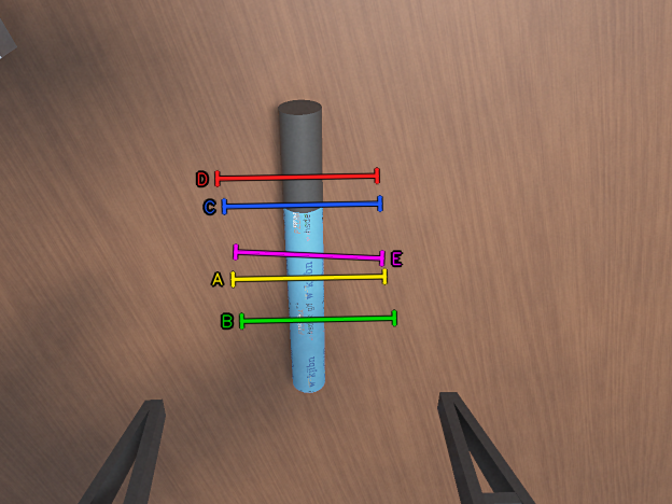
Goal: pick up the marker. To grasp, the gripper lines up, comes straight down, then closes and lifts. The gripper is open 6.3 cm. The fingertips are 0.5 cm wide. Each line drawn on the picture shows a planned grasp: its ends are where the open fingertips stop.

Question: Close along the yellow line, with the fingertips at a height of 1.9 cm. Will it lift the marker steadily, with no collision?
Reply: No.
